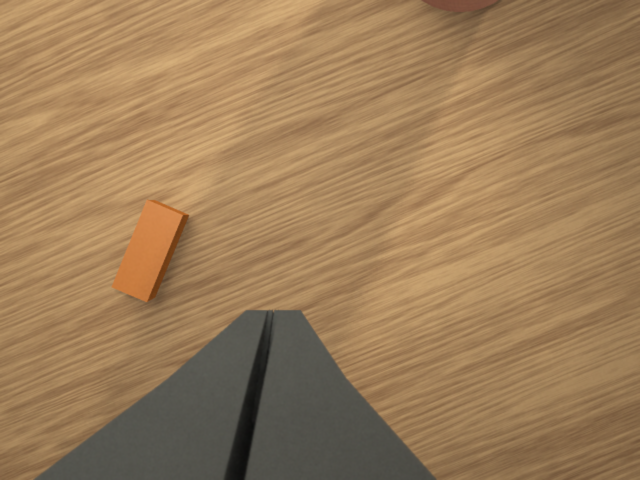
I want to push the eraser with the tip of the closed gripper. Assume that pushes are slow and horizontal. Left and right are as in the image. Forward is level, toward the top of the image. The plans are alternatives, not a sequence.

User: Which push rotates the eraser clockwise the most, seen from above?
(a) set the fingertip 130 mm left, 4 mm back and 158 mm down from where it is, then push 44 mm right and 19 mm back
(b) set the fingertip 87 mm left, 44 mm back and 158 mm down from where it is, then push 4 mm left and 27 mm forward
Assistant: (b)
